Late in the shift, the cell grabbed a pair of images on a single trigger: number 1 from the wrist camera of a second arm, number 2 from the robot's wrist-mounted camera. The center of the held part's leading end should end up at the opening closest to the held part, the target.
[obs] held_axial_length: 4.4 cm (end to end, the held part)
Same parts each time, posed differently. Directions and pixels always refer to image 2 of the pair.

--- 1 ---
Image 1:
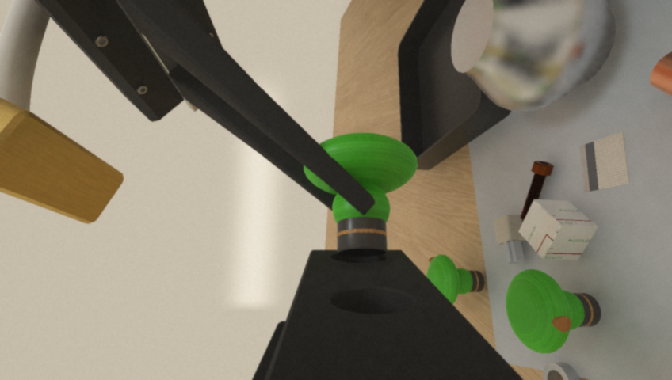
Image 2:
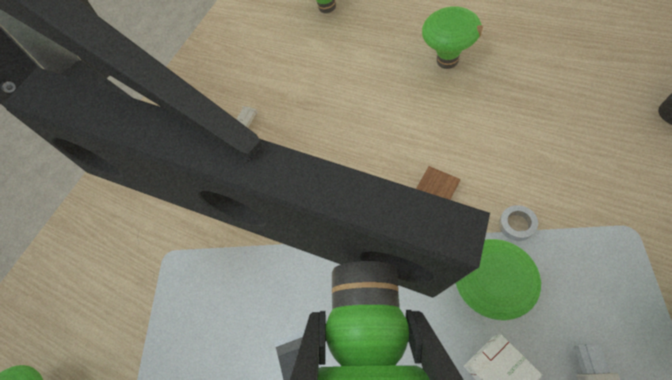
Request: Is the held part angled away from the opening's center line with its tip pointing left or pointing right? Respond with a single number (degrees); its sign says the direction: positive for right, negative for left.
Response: -21

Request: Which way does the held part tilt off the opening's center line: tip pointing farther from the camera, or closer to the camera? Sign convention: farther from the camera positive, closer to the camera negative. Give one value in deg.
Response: -1
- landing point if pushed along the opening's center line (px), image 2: [367, 258]
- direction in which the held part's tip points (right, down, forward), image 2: [-0.01, -0.90, 0.43]

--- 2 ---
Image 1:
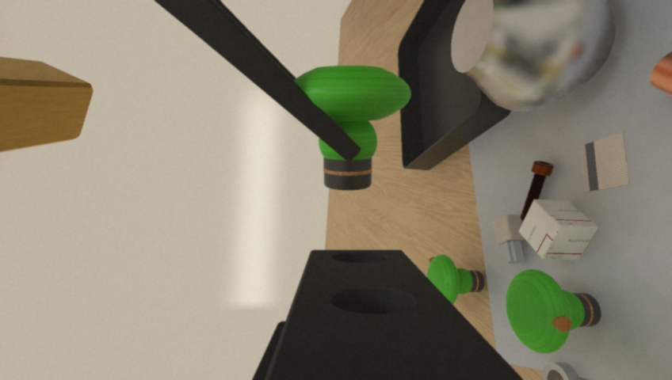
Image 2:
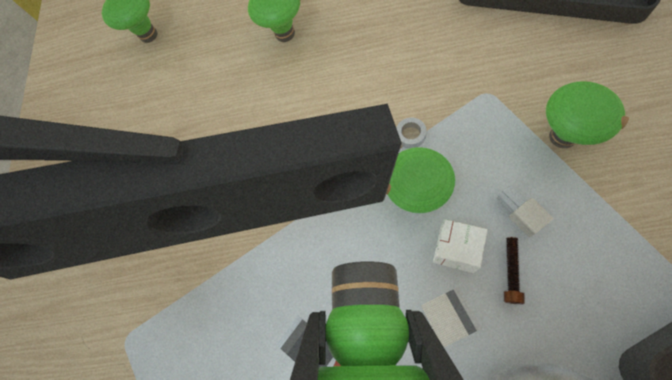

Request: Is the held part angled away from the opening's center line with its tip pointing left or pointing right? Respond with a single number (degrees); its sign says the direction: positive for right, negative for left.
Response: 12

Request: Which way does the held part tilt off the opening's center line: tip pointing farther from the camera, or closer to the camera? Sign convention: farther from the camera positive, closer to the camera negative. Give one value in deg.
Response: 2
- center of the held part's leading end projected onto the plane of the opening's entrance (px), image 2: [341, 182]
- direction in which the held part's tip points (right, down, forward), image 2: [-0.01, -0.90, 0.43]

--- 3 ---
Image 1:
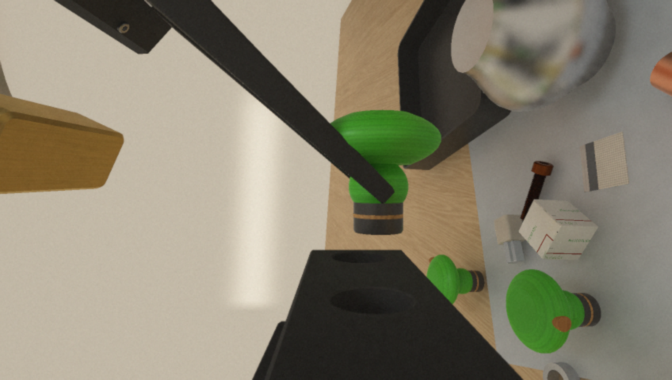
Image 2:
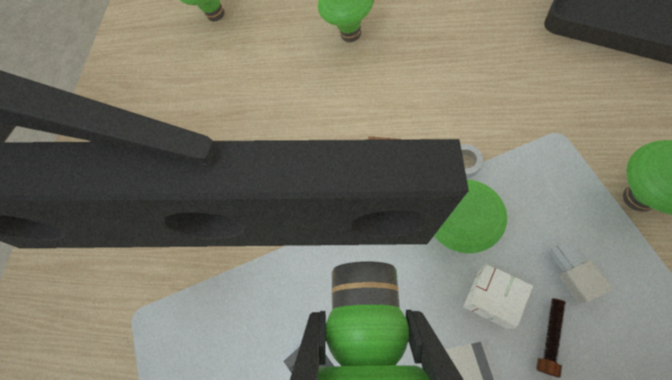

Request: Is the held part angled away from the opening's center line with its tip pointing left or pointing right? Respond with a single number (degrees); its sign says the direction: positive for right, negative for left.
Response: 0

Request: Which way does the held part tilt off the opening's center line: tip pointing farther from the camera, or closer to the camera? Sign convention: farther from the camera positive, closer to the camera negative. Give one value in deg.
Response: 0
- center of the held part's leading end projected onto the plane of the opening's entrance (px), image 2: [362, 233]
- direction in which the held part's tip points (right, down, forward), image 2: [-0.01, -0.90, 0.43]

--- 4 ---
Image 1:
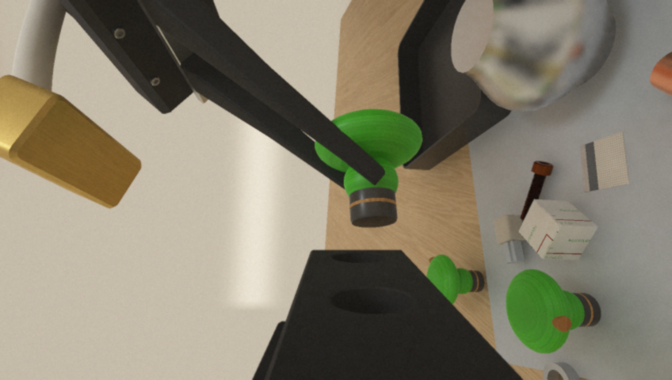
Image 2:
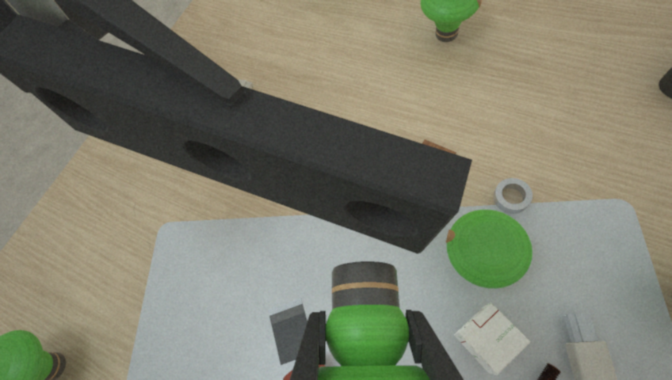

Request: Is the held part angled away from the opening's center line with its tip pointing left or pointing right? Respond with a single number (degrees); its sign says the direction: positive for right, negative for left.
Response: -21

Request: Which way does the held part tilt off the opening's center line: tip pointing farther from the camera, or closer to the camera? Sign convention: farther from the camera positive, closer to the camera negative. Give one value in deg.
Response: 2
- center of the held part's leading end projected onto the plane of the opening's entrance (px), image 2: [378, 226]
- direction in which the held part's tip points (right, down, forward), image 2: [-0.01, -0.90, 0.43]

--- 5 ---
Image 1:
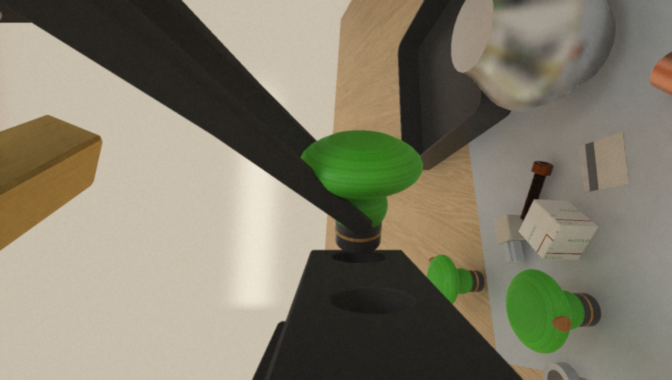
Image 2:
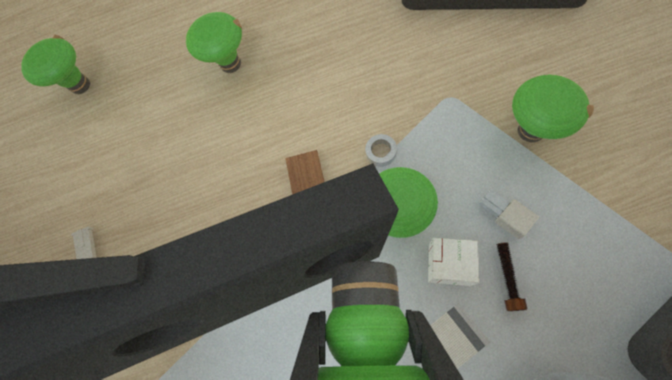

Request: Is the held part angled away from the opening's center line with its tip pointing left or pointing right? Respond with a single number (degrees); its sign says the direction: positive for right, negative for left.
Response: 23
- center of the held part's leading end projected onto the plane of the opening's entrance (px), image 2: [356, 252]
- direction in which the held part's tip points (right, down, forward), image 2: [-0.01, -0.90, 0.43]

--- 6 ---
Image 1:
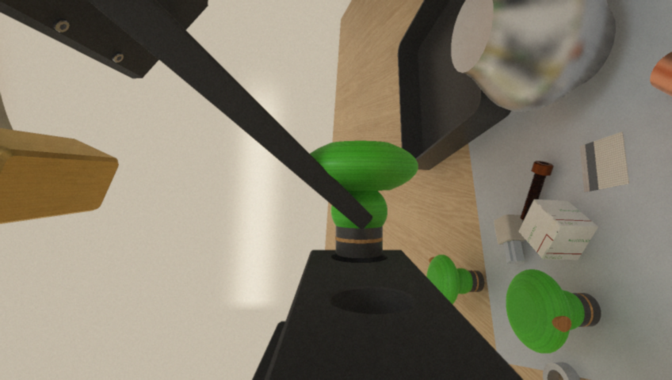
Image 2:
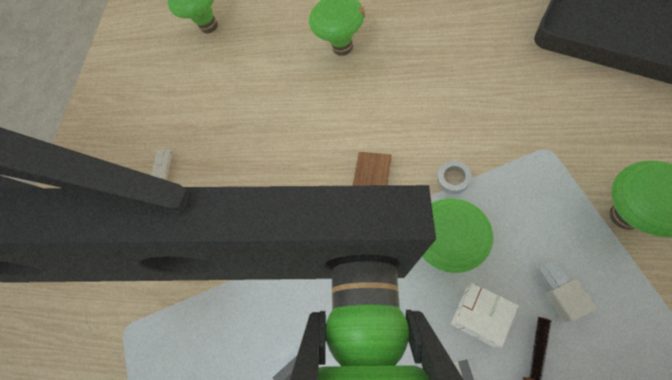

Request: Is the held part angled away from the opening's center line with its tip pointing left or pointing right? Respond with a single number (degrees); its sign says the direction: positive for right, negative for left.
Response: 0

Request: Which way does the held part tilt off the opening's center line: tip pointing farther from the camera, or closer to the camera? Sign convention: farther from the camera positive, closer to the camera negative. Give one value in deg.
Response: 0
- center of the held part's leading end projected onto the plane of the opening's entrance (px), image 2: [363, 264]
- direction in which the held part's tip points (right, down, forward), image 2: [-0.01, -0.91, 0.42]
